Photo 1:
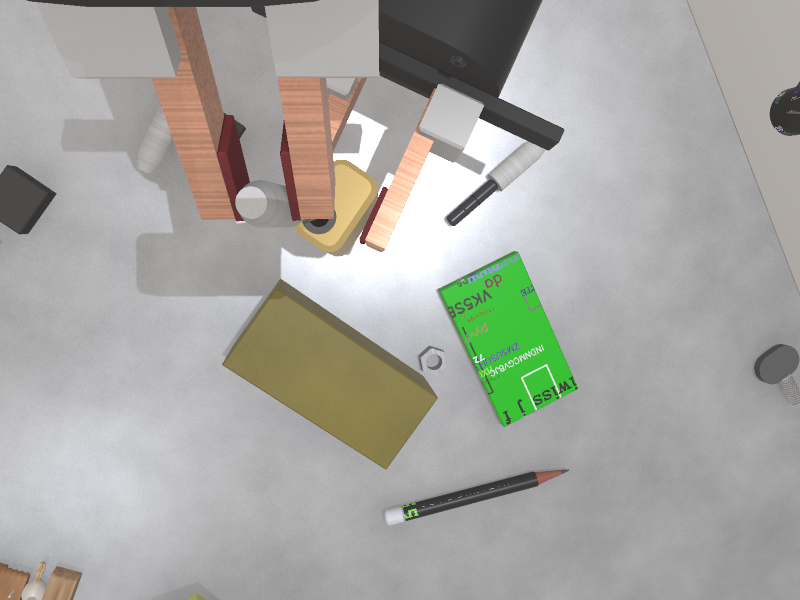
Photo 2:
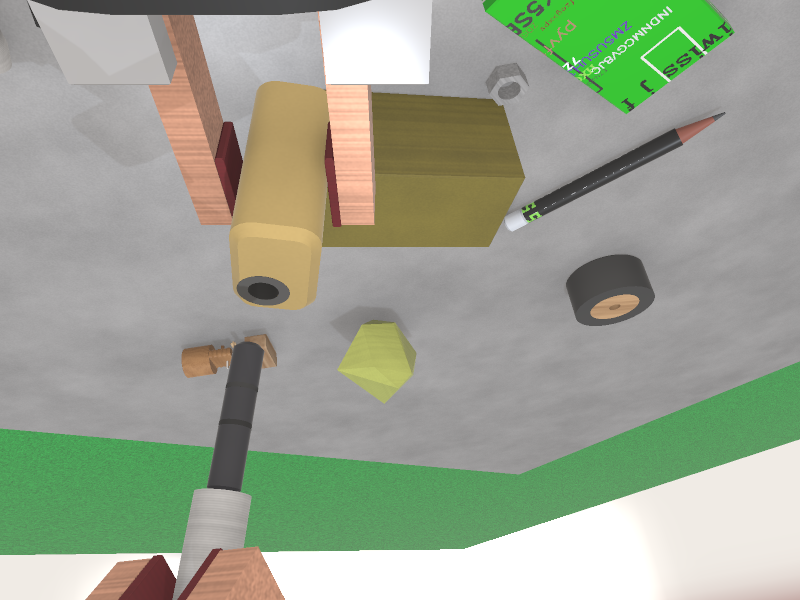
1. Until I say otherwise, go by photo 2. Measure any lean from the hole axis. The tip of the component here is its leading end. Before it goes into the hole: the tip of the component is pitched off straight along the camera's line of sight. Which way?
Toward the lens

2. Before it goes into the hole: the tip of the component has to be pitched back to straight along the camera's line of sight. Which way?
Away from the lens

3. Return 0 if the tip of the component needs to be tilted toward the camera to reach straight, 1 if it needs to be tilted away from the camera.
1

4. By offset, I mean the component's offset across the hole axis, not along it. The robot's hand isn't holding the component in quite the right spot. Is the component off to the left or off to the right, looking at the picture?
It's off to the left.

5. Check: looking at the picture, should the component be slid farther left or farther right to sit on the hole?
Farther right
